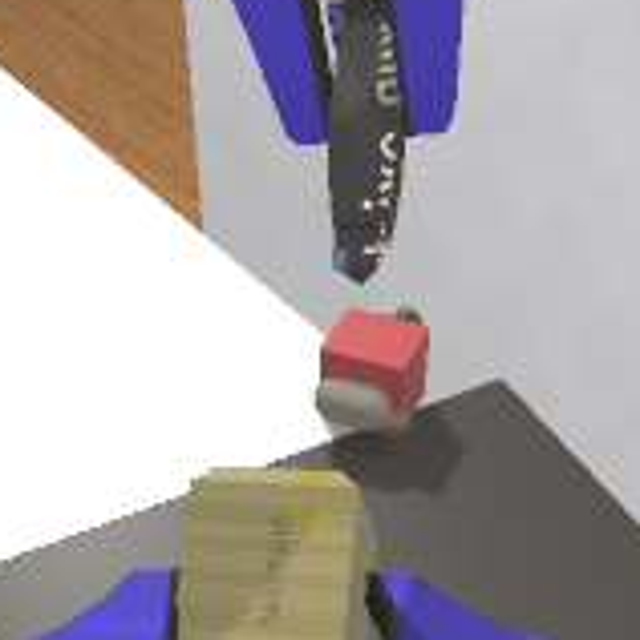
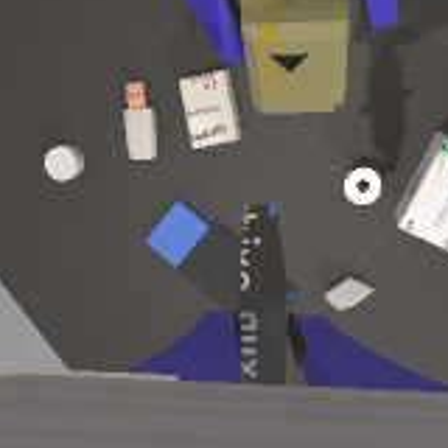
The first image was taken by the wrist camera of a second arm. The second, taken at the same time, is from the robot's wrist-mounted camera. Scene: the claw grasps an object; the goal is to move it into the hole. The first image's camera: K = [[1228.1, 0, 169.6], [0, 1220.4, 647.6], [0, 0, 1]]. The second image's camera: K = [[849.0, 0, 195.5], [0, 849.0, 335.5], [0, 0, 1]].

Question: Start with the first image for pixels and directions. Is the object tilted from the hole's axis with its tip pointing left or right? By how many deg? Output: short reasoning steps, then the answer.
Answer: Tip at (358, 273)
30 mm back along its center line: (372, 62)
If it were straight, that would be at (380, 48)
The difference has a component of 6.5 px left
At about 7.84 px/mm, that's 6.5 / 7.84 = 0.8 mm
Its tail end leans asin(0.8 / 30) = 2° that way, so its tip points right
So: 2° right
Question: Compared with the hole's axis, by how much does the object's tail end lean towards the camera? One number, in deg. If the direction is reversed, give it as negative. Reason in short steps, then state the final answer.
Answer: Tip at (358, 273)
30 mm back along its center line: (372, 62)
If it were straight, that would be at (380, 48)
The difference has a component of 13.8 px farther from the camera
At about 4.52 px/mm, that's 13.8 / 4.52 = 3.1 mm
Its tail end leans asin(3.1 / 30) = 6° that way, so its tip points closer to the camera
So: -6
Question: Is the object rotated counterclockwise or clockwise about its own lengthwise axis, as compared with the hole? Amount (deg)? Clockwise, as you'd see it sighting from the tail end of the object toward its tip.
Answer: Hard to tell from this view: probably between 28° clockwise and 9° counterclockwise. A closer look or another angle would help.
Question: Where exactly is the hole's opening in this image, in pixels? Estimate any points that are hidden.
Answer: (295, 482)
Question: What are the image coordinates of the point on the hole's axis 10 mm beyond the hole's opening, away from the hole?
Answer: (303, 402)
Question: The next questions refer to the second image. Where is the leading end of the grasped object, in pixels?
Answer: (261, 207)
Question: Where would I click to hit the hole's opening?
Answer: (289, 60)
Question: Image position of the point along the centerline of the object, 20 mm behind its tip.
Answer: (263, 312)
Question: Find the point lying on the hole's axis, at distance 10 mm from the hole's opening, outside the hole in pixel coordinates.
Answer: (287, 108)
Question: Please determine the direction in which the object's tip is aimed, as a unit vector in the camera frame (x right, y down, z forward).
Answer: [-0.01, -0.99, 0.13]
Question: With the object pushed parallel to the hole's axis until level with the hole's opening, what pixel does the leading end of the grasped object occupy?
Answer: (265, 71)
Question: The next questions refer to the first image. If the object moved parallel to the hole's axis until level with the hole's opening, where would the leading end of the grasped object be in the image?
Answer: (336, 491)
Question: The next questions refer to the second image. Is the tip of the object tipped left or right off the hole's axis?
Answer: left
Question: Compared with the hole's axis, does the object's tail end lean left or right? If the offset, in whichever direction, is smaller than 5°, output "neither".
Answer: neither
